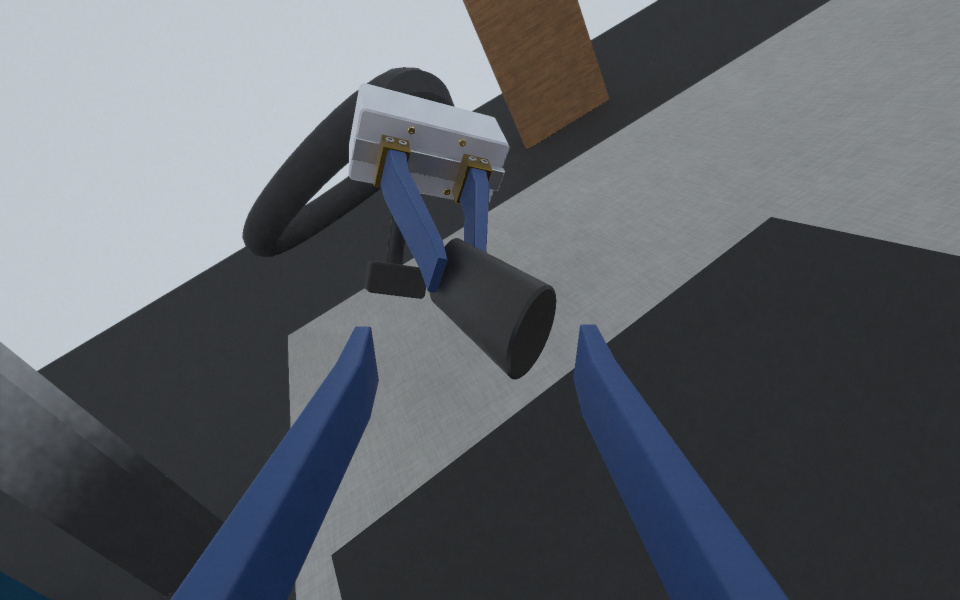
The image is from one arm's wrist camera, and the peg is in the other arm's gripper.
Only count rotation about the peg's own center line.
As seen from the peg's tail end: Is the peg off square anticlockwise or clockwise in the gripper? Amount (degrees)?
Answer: 9° anticlockwise
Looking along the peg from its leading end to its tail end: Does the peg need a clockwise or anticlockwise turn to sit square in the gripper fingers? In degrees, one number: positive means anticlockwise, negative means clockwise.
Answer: +9
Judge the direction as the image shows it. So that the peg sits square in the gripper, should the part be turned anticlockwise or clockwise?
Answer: anticlockwise
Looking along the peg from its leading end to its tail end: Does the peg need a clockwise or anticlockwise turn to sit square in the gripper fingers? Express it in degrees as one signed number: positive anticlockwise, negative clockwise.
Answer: +9
